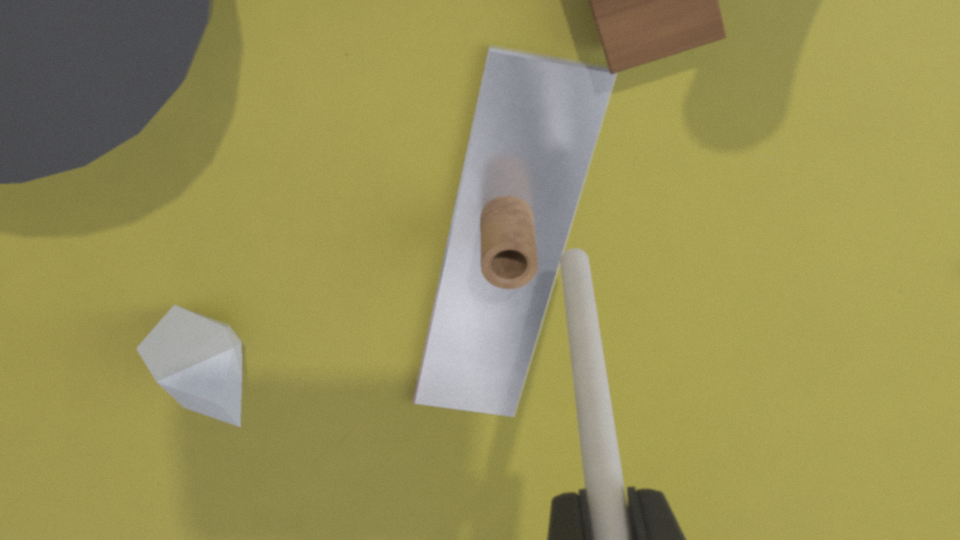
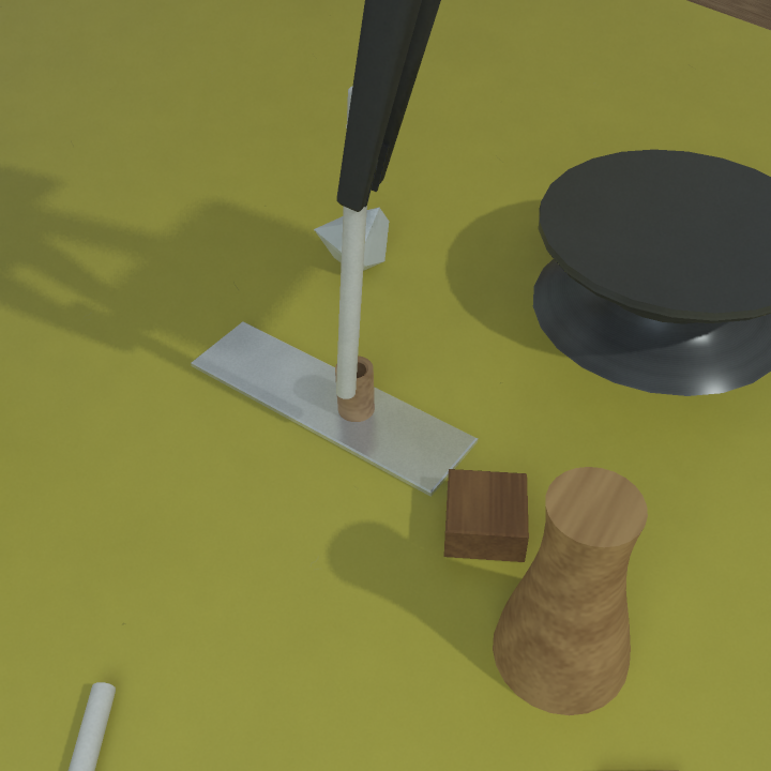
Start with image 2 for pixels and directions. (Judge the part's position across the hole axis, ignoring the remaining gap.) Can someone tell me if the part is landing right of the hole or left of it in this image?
It's landing left of it.
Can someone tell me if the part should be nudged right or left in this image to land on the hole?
It should be nudged right.
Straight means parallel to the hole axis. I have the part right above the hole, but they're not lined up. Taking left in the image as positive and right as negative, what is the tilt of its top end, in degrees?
-5°
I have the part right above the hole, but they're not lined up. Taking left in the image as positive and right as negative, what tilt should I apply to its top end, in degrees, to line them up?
5°
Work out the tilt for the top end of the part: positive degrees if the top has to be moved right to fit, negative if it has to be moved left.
-5°
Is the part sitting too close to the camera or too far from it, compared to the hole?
Too close
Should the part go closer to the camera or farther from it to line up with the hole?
Farther
